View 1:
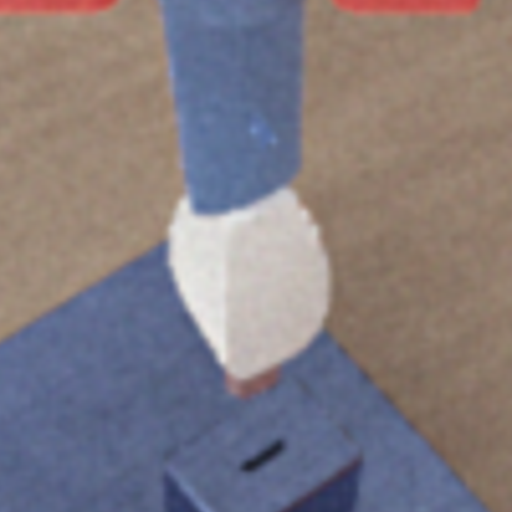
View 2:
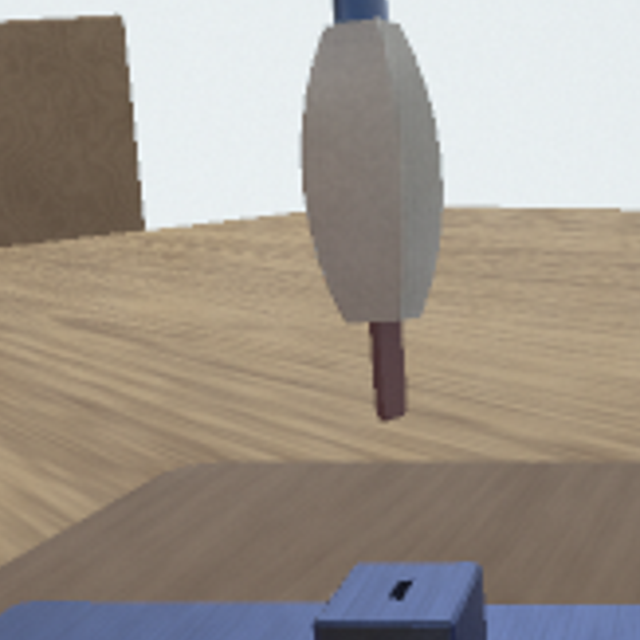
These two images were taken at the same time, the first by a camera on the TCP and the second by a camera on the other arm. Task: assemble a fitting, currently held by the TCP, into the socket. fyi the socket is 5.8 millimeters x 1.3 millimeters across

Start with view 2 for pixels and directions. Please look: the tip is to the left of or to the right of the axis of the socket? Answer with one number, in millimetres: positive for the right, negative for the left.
0
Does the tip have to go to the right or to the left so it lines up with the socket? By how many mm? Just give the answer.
0 mm
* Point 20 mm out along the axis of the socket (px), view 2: (381, 358)
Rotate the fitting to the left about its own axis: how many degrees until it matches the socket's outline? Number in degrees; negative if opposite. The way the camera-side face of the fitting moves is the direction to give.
-9.5
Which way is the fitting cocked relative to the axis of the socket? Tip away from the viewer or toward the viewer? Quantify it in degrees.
Toward, 5.0°
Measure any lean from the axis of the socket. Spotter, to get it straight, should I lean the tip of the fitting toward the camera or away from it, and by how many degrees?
Away from the camera, 5.0°
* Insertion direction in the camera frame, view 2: [0.09, 0.99, 0.14]
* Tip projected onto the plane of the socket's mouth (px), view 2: (404, 584)
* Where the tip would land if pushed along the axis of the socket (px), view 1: (251, 464)
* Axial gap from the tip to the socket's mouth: 15 mm
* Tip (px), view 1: (257, 388)
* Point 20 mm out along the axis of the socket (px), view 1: (273, 348)
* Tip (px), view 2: (391, 418)
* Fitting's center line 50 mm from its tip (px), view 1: (237, 48)
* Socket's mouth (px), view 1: (264, 456)
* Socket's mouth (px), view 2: (400, 589)
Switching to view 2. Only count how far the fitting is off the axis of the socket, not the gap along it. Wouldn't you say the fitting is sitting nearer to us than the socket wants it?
No
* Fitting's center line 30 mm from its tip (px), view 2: (364, 63)
